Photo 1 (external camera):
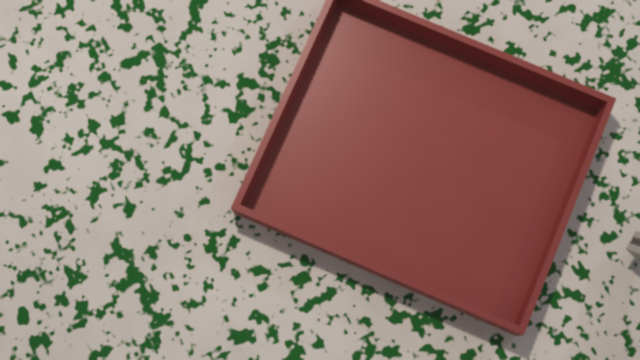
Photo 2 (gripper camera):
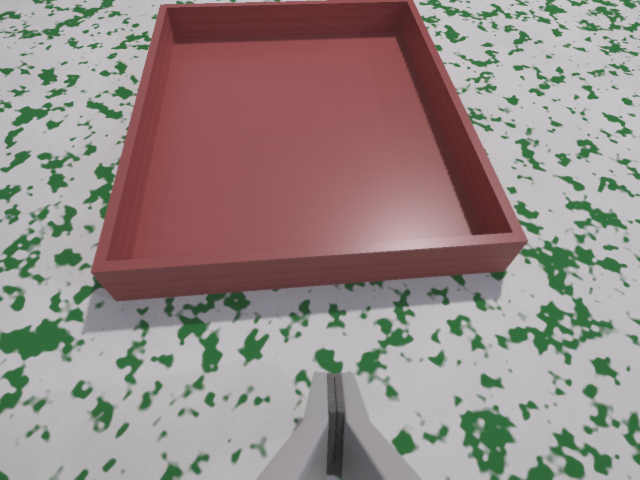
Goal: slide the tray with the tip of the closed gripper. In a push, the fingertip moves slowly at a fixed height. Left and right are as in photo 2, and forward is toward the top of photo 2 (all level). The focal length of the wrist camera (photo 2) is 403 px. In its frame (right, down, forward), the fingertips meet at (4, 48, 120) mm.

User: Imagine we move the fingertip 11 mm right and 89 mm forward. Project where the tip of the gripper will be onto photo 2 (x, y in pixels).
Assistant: (355, 181)

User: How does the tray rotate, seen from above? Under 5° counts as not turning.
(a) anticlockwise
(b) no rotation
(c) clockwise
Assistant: a

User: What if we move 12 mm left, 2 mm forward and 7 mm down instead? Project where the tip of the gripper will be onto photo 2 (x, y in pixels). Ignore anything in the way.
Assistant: (293, 399)

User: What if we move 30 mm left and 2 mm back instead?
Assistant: (230, 408)
